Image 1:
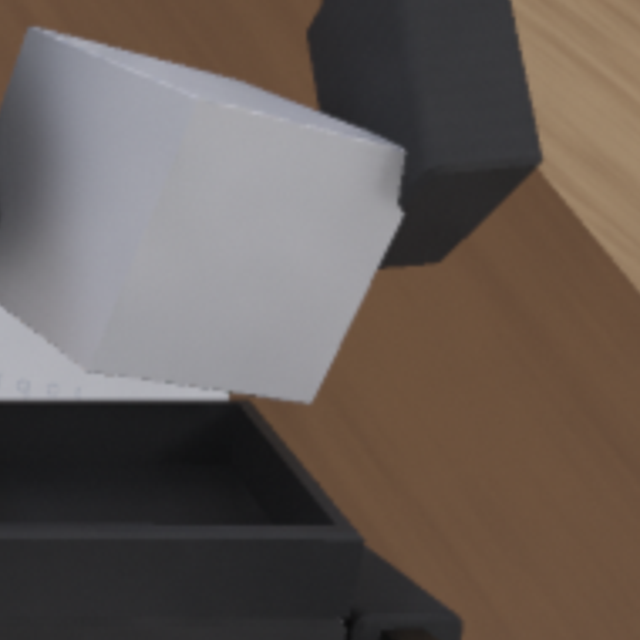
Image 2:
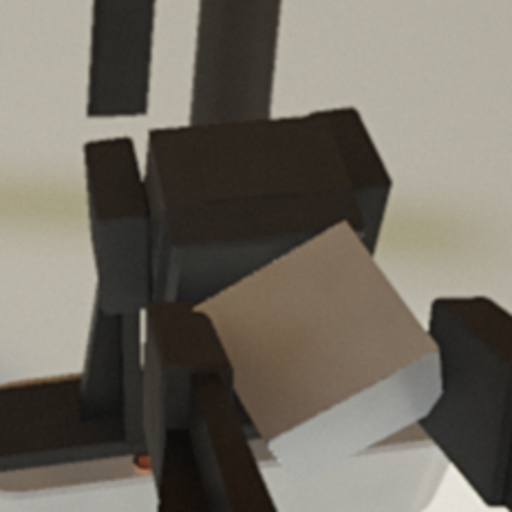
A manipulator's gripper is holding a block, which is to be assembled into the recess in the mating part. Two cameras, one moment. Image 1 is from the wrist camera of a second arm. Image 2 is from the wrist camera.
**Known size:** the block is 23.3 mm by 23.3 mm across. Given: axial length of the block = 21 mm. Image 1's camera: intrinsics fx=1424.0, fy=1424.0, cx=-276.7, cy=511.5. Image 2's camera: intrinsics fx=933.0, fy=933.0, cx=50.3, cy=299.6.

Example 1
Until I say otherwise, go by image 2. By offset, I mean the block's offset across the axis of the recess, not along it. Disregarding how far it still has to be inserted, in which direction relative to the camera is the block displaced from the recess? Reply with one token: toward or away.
toward

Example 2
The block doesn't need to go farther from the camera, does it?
Yes, it does.

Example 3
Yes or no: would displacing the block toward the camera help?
No

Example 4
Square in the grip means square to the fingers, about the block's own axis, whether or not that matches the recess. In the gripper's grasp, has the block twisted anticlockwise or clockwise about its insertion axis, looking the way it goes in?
Anticlockwise

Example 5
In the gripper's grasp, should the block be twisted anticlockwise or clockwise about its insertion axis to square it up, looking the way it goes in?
Clockwise

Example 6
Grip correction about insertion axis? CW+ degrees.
+23°

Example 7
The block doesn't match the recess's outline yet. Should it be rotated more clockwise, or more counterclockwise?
It should be rotated more clockwise.

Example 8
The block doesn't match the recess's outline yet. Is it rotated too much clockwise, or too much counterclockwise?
It's rotated too much counterclockwise.

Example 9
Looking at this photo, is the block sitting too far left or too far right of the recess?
It's sitting too far right.

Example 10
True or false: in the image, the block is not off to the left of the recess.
True

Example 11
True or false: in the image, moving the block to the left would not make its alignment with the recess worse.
True

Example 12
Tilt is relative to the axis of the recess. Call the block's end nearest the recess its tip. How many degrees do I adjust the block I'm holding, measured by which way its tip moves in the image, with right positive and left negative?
15°

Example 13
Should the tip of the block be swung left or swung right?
It should be swung right.
